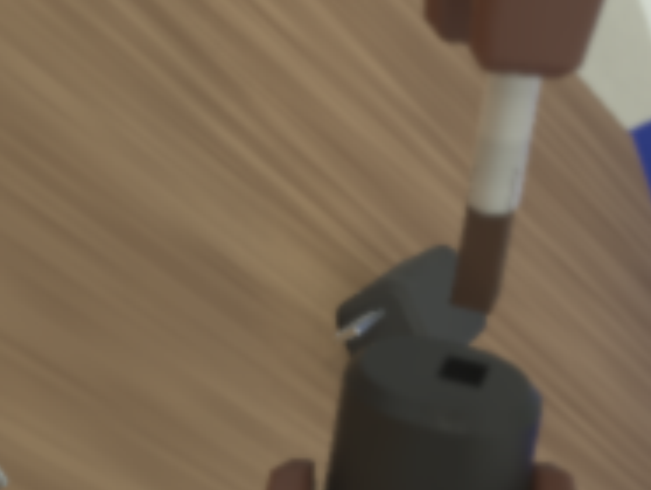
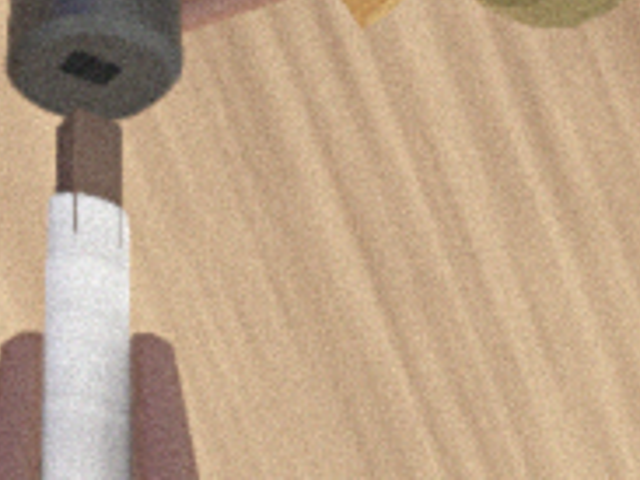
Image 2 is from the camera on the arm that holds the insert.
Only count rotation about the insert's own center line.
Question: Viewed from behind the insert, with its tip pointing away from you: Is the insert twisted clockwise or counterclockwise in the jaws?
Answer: Clockwise

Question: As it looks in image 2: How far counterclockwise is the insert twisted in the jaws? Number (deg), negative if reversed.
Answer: -31
